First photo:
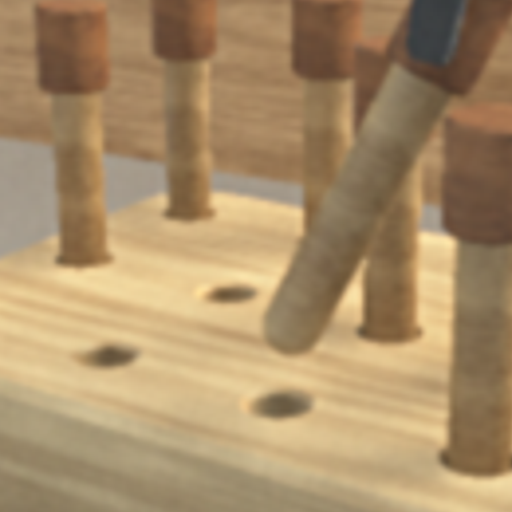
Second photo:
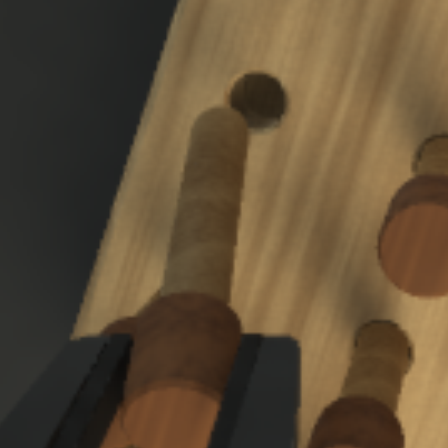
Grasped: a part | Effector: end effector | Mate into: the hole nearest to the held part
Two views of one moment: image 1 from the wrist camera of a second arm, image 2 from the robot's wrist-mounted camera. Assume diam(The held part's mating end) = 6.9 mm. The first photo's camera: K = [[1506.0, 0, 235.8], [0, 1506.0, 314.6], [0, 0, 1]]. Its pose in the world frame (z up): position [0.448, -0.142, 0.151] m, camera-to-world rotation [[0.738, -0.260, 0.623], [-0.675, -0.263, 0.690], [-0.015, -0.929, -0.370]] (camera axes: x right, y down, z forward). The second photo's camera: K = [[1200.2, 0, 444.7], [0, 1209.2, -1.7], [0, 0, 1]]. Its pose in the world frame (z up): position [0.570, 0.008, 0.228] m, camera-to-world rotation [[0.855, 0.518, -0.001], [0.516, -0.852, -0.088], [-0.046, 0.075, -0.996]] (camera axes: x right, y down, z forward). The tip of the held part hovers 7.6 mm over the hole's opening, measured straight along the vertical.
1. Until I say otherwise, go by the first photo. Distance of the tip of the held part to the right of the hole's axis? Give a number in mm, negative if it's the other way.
0

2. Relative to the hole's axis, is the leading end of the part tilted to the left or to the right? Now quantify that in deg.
Left, 26 degrees

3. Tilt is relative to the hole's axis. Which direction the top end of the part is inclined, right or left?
It is inclined to the right.

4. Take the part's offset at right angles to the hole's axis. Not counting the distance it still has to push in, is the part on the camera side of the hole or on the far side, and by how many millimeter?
On the camera side, 3 mm.

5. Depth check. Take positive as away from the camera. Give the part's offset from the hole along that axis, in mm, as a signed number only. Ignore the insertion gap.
-3

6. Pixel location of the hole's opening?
(278, 402)

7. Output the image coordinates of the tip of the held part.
(278, 350)

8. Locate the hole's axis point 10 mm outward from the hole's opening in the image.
(277, 321)

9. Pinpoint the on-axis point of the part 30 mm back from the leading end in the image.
(406, 111)

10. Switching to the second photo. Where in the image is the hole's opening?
(256, 101)

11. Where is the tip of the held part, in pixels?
(222, 118)

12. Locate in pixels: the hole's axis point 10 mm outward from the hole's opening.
(239, 115)

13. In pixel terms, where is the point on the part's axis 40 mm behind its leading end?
(183, 371)

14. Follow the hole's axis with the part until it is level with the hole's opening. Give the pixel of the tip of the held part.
(236, 108)

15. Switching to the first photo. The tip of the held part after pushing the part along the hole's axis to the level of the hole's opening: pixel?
(279, 413)

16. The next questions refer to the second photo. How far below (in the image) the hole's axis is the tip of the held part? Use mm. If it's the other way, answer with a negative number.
1

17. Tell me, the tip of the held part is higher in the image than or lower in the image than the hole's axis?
Lower

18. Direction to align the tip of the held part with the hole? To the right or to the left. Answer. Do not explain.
Right

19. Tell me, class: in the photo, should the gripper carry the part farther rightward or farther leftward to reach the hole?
It should carry it farther rightward.
